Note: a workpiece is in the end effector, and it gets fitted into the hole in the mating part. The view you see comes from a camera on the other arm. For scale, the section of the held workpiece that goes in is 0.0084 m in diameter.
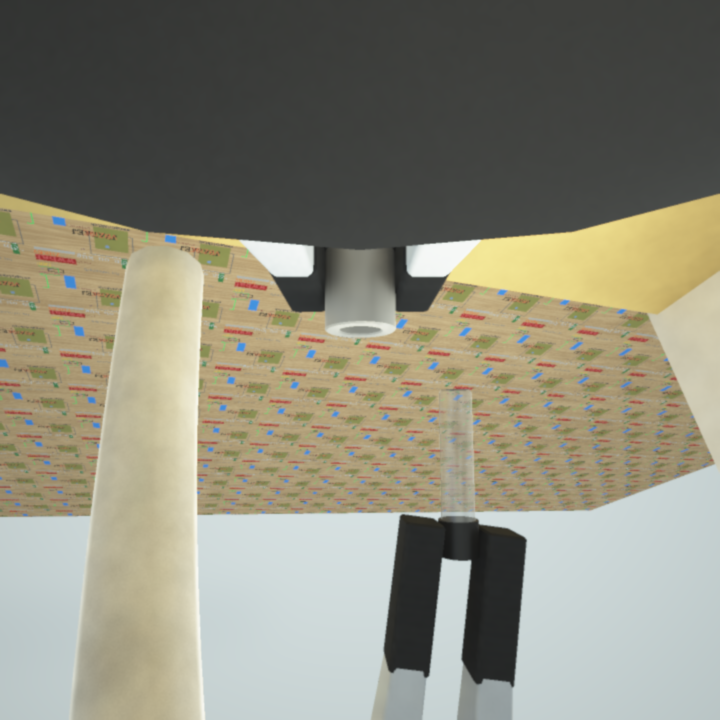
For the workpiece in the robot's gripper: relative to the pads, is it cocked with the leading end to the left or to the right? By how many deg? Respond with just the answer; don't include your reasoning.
Left, 8°
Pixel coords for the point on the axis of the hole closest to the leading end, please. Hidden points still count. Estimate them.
[360, 384]
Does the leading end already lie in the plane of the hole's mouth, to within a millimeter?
No
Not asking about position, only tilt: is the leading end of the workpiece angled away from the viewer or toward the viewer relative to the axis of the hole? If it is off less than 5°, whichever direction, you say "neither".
neither
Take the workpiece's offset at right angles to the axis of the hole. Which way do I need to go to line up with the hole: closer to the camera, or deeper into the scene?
Closer to the camera.
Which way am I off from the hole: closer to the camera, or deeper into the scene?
Deeper into the scene.
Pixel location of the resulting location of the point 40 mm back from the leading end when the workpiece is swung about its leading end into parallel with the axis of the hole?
[460, 551]
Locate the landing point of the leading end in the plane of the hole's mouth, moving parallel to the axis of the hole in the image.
[453, 341]
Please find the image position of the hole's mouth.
[360, 330]
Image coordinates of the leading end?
[454, 389]
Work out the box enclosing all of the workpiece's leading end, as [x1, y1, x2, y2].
[440, 388, 469, 390]
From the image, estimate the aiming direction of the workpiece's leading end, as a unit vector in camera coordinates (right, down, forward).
[0.00, -0.99, 0.12]
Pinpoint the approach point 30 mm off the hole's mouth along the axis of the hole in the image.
[361, 460]
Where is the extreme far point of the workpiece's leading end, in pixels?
[453, 390]
